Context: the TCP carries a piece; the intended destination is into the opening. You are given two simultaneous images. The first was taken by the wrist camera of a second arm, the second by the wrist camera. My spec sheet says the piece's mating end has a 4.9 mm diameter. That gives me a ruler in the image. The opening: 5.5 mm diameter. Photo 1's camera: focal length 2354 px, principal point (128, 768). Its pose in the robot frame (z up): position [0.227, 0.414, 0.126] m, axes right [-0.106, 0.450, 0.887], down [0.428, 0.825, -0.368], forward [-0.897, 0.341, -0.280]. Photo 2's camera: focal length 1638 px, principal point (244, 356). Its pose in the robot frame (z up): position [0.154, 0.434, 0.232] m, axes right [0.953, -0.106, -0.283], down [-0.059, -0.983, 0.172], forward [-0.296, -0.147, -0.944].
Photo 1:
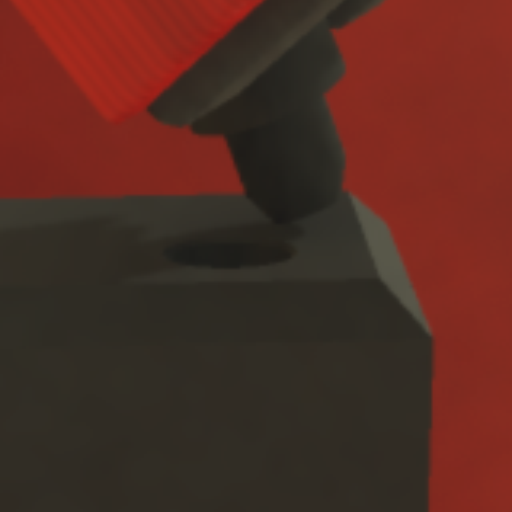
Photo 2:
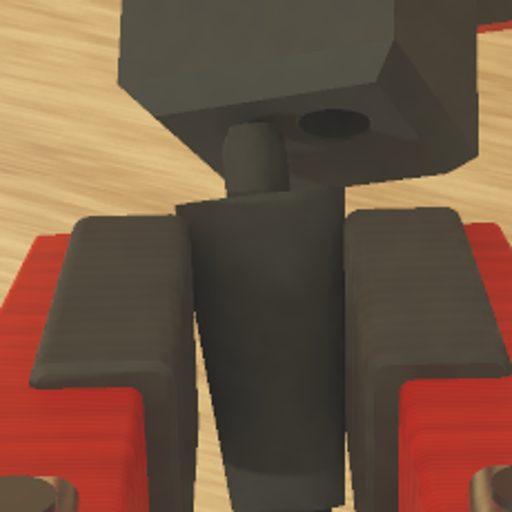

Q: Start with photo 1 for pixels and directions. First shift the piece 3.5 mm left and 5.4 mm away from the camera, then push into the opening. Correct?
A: Not yet. That move goes the wrong way. Swing the piece's back end 20° right, pivoting on its tip. Shift the piece 3.5 mm left and 5.4 mm towards the camera. Then guide it straight in.
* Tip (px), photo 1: (307, 208)
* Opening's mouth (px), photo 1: (229, 252)
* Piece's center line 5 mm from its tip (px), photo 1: (269, 104)
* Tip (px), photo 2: (251, 125)
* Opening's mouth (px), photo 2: (334, 125)
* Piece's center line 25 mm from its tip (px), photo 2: (282, 455)
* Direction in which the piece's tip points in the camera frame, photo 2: [-0.09, -0.99, -0.05]
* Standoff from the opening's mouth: 0.7 mm
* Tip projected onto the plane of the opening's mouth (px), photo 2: (251, 116)
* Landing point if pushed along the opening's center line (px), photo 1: (307, 224)

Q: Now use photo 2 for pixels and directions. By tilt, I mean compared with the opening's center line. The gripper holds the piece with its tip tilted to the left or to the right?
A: The tip is tilted to the left.

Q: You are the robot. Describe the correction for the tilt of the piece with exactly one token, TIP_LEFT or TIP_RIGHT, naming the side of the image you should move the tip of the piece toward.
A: TIP_RIGHT
